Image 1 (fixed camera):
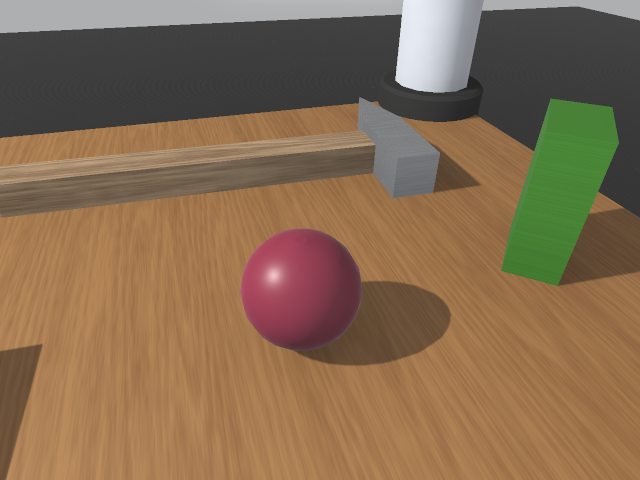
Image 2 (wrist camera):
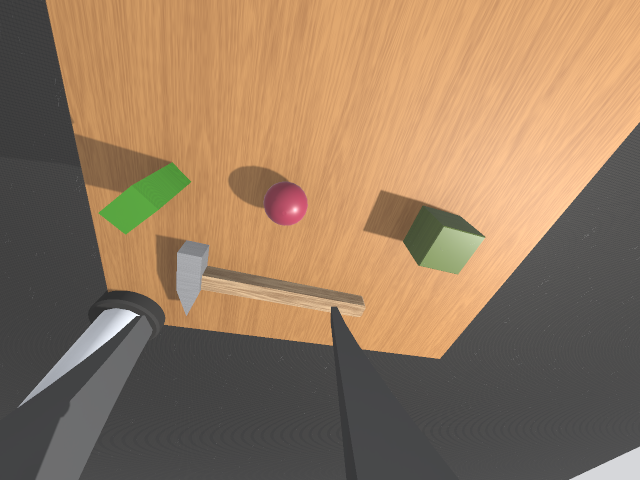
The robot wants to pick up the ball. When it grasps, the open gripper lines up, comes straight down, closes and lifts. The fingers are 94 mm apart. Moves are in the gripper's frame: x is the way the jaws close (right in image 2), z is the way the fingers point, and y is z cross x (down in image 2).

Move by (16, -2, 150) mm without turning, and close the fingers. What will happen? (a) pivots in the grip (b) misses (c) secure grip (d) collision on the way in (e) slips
c

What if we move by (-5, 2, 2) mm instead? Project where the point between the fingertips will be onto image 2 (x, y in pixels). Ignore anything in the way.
(233, 318)

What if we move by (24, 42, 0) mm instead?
(292, 363)

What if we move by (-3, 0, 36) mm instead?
(248, 274)

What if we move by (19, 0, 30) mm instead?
(281, 278)

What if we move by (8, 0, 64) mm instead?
(270, 249)

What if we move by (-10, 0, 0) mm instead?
(222, 318)

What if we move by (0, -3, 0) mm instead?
(240, 313)

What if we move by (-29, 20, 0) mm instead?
(195, 345)
